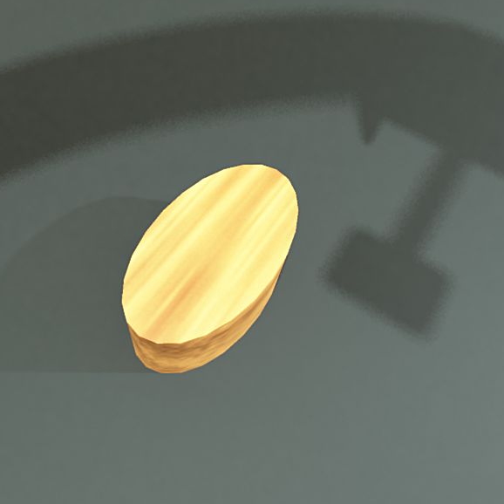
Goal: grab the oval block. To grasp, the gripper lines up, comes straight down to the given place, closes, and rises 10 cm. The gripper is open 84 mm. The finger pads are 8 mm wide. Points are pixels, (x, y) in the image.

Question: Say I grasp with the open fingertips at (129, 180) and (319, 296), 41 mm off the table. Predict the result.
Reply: The fingers miss it, and close on air.
